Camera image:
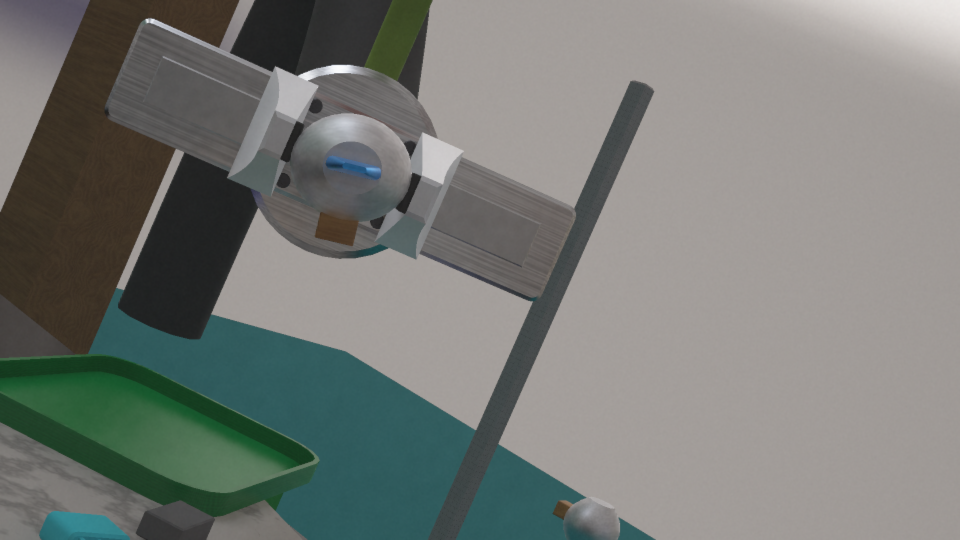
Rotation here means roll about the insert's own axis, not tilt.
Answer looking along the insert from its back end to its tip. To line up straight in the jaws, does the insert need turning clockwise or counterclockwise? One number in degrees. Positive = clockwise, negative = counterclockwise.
-10
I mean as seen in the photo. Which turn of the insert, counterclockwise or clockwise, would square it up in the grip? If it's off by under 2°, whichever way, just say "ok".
clockwise
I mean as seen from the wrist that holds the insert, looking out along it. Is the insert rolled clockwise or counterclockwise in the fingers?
clockwise
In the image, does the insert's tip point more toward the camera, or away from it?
toward
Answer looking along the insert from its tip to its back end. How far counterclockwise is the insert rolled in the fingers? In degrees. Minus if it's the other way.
10
